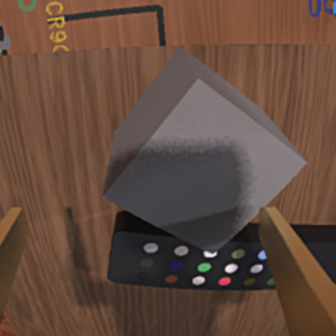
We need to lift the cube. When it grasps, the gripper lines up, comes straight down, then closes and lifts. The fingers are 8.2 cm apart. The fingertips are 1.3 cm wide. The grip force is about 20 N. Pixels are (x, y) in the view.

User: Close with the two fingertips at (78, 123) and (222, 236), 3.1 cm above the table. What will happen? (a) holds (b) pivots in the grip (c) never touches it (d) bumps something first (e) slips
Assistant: a
